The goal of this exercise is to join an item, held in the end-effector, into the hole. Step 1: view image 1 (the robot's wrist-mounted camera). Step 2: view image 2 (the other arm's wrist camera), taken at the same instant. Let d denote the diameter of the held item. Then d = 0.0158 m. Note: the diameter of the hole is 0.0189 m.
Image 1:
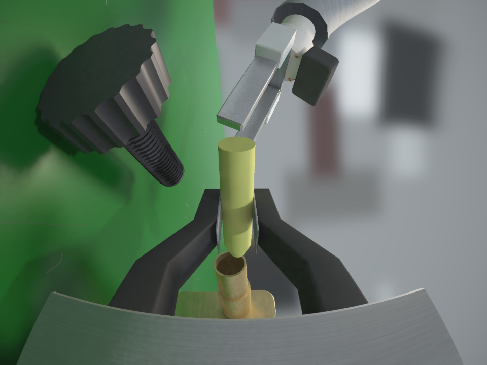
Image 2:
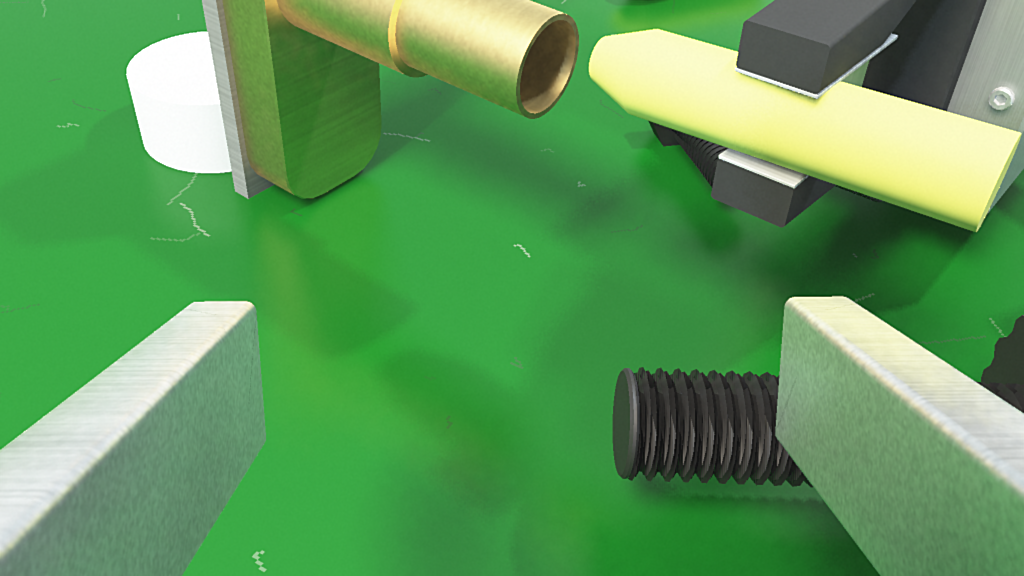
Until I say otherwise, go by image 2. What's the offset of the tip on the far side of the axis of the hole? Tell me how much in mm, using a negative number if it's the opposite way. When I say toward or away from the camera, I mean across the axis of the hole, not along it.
-2.9
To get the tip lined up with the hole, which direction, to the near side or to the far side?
far side
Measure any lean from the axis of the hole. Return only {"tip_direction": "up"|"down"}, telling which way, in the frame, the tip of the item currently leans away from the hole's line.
{"tip_direction": "down"}
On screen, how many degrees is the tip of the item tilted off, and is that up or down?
3°, down
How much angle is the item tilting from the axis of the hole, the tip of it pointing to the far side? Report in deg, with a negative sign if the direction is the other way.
1
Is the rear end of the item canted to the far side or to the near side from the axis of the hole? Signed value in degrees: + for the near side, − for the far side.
1
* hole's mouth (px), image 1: (229, 263)
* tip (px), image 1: (237, 252)
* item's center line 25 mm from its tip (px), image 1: (237, 222)
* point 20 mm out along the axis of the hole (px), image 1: (226, 243)
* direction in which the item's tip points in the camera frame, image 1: [-0.01, 0.83, 0.56]
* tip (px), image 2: (601, 58)
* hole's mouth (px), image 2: (548, 67)
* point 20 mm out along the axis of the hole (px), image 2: (635, 102)
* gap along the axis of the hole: 11.5 mm
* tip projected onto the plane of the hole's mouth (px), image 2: (551, 39)
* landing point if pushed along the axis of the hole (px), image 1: (238, 263)
